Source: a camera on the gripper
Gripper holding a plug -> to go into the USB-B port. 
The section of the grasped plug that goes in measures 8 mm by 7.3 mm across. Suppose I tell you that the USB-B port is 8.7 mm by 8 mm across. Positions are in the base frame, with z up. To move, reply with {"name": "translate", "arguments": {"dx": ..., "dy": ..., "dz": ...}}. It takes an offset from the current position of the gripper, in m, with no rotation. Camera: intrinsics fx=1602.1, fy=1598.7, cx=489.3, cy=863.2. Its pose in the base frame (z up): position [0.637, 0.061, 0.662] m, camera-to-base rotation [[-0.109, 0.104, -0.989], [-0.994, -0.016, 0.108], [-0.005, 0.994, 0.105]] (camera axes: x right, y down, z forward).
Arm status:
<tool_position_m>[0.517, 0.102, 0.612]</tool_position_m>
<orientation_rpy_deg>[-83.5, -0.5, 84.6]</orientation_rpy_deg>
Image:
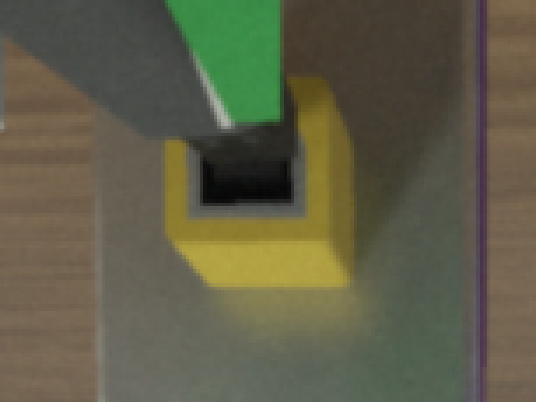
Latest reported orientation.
[-83.5, -0.5, 84.6]
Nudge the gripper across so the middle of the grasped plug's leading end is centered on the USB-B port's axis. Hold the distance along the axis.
{"name": "translate", "arguments": {"dx": 0.000, "dy": 0.002, "dz": 0.002}}
